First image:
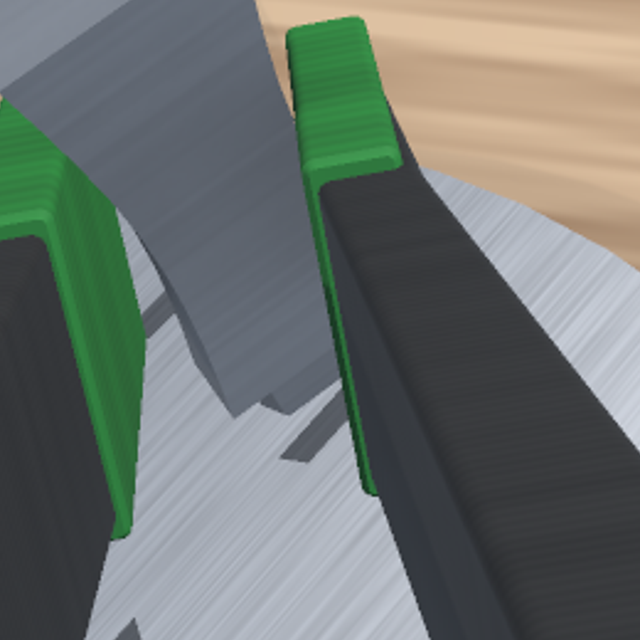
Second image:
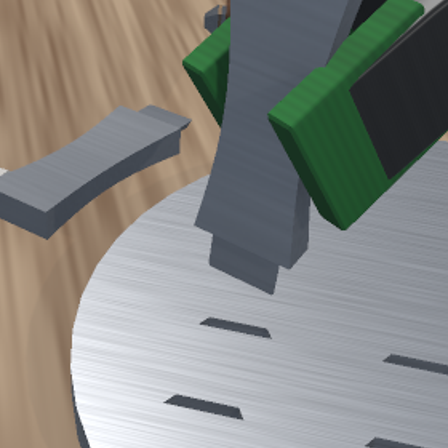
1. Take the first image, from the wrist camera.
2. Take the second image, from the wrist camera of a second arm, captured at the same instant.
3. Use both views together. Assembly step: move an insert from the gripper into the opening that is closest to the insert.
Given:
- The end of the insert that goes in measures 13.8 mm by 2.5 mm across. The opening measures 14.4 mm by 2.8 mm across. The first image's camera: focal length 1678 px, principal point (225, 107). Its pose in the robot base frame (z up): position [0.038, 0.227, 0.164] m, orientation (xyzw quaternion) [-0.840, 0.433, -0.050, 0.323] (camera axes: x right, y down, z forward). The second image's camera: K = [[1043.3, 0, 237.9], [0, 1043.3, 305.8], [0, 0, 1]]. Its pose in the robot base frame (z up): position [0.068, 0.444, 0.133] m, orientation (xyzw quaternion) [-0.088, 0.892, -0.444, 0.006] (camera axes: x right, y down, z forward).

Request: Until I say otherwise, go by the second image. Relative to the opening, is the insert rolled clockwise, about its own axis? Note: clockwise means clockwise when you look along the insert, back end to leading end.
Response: yes

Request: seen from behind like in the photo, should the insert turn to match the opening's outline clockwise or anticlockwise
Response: anticlockwise

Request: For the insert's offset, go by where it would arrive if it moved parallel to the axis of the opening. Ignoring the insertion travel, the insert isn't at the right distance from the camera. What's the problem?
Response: It's too far from the camera.

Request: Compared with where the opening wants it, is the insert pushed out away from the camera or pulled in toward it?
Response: Pushed out

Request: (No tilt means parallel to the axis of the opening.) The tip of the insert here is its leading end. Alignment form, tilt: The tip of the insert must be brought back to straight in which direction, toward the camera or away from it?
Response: The tip must be brought back 5° toward the camera.

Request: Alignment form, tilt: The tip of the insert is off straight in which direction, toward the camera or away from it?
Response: The tip is off straight by 5° away from the camera.

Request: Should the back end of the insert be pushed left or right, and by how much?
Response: Left, 4°

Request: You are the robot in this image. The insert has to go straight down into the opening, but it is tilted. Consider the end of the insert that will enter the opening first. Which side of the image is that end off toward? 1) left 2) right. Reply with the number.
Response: 1
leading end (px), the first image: (328, 374)
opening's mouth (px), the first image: (335, 414)
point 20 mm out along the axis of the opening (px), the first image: (303, 317)
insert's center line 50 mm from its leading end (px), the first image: (148, 69)
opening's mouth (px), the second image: (236, 327)
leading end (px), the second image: (243, 277)
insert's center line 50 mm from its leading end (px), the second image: (287, 32)
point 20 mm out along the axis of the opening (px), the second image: (244, 239)
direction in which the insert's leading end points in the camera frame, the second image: [-0.13, 0.72, 0.68]
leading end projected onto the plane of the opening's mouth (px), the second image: (239, 322)
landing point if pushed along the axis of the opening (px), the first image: (343, 423)
